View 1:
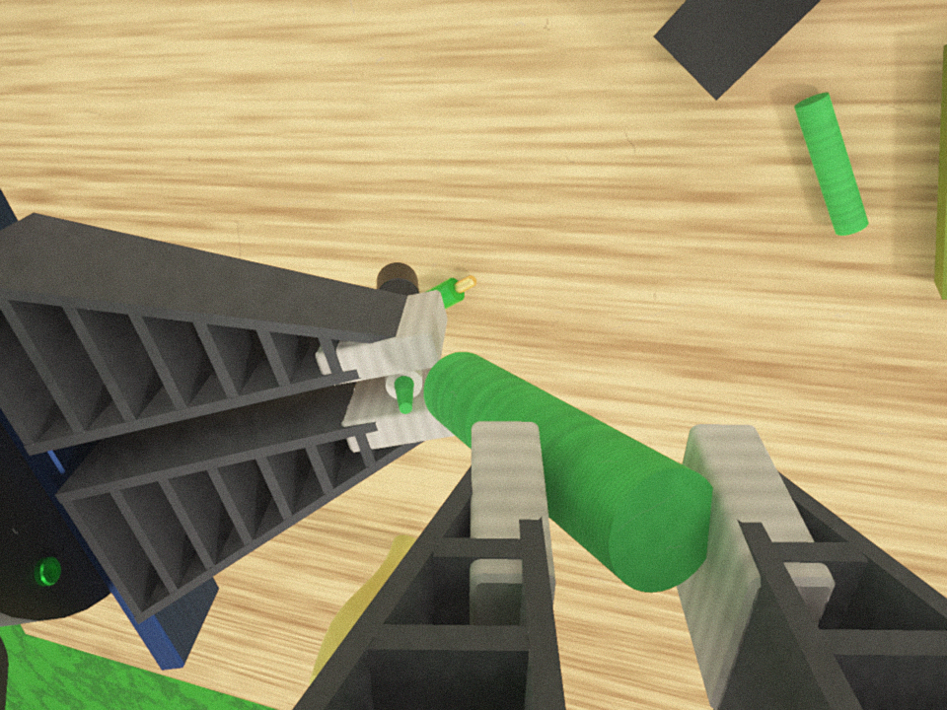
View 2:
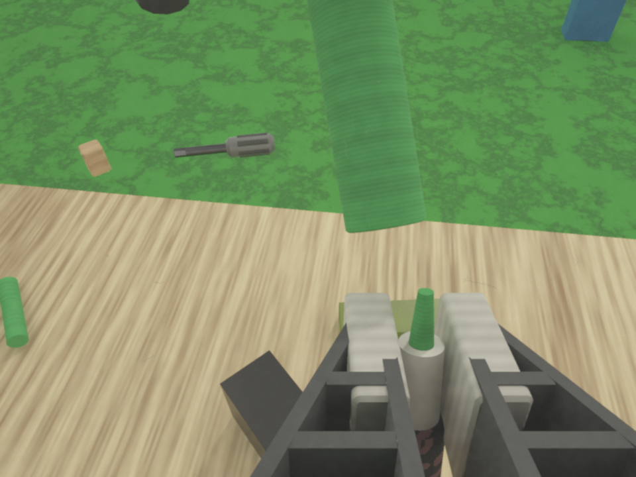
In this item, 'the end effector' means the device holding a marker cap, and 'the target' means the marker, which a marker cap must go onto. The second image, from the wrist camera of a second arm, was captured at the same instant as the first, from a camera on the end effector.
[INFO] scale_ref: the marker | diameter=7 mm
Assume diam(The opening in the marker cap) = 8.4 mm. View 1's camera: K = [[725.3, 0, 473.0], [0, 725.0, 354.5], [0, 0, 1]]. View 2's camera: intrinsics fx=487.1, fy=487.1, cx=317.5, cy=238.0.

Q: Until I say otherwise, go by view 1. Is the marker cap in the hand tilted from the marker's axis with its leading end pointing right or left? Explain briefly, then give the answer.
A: Leading end at (459, 388)
50 mm back along its center line: (656, 524)
If it were straight, that would be at (514, 656)
The difference has a component of 154.1 px right
At about 10.96 px/mm, that's 154.1 / 10.96 = 14.1 mm
Its back end leans asin(14.1 / 50) = 16° that way, so its leading end points left
=> Left

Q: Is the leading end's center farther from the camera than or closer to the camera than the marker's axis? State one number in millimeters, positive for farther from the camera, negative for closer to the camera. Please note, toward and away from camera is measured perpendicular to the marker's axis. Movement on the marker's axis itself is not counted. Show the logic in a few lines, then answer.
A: View 1: leading end at (459, 388), marker at (405, 408)
View 2: leading end at (385, 226), marker at (425, 291)
Let g be the gap along the axis, d the offset away from view 1's camera, and s the offset to the right in view 1
s ≈ 8.8 mm
In view 1 it looks -2.4 mm out along the axis: 0.51 g + 0.86 d - 0.06 s = -2.4
In view 2 it looks 8.7 mm out along the axis: 0.89 g + 0.05 d + 0.46 s = 8.7
Solving: g = 5.5 mm, d = -5.5 mm
=> -5.5

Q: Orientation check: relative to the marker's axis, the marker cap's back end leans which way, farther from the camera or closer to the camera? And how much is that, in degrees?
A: 12° closer
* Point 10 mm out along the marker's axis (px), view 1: (407, 442)
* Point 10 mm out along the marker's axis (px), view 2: (432, 219)
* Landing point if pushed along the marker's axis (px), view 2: (384, 261)
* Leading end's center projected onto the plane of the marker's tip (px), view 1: (456, 371)

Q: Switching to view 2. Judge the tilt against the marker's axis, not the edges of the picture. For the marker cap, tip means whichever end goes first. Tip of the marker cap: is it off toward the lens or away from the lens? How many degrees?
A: Toward the lens, 16°

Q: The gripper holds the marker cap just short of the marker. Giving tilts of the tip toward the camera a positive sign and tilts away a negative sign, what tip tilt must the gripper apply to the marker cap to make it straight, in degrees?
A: -16°
